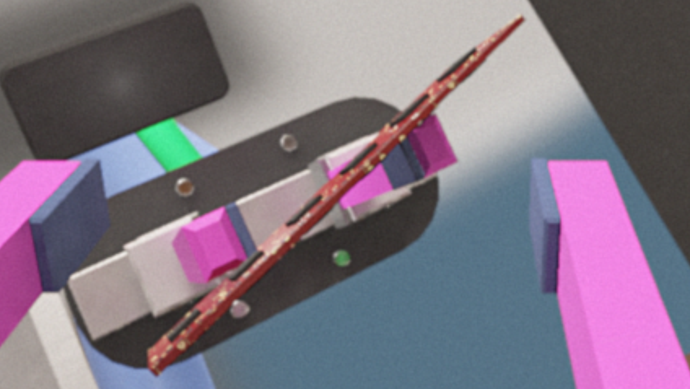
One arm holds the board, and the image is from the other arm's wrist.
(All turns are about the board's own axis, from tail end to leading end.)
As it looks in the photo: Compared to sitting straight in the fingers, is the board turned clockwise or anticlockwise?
anticlockwise
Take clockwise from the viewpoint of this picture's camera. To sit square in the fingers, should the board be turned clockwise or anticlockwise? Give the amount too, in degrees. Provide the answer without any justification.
19° clockwise
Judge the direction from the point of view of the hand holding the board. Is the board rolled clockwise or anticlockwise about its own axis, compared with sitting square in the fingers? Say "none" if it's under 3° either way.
clockwise
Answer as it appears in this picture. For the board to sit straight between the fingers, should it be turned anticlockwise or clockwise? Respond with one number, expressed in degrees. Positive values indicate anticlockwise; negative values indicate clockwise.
-19
